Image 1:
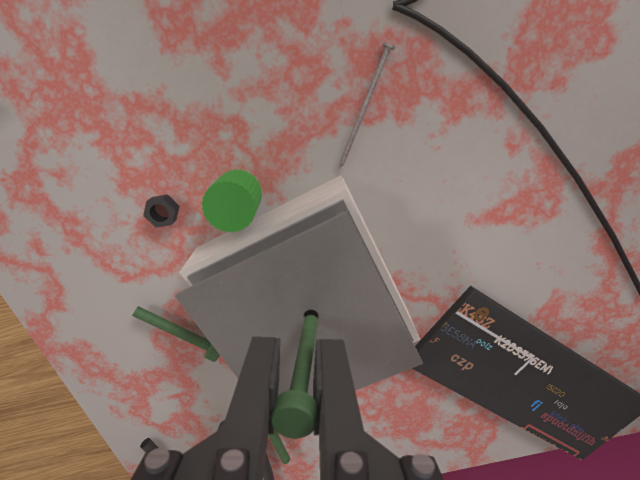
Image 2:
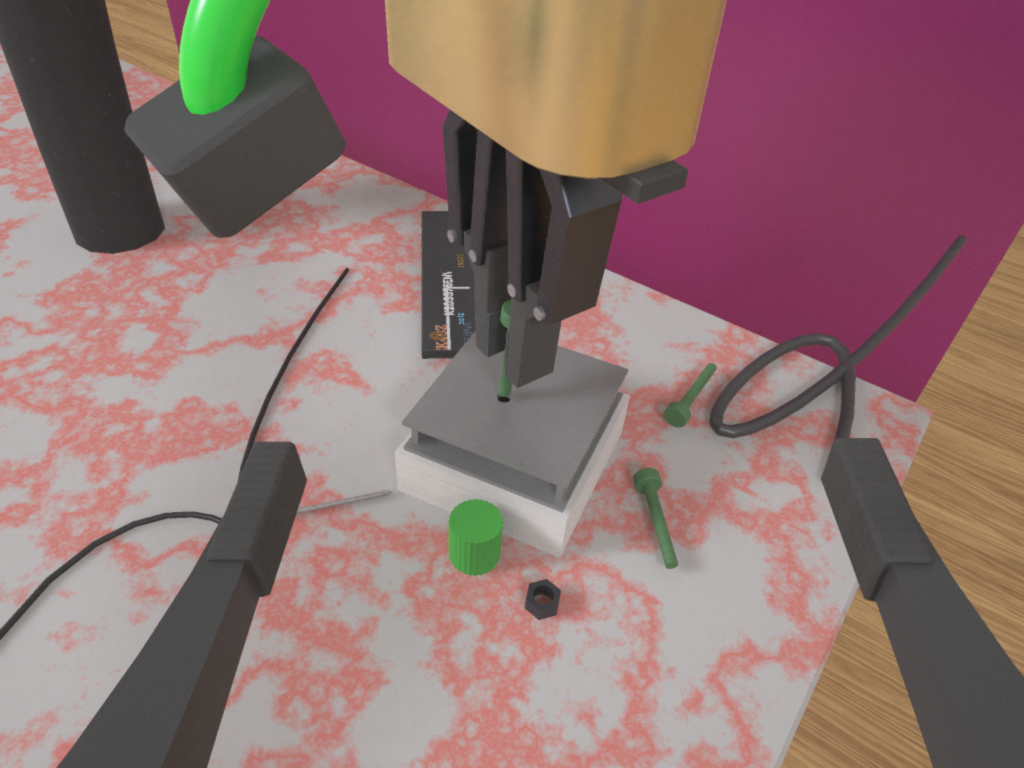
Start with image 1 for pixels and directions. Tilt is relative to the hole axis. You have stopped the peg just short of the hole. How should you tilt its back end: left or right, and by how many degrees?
Right, 6°
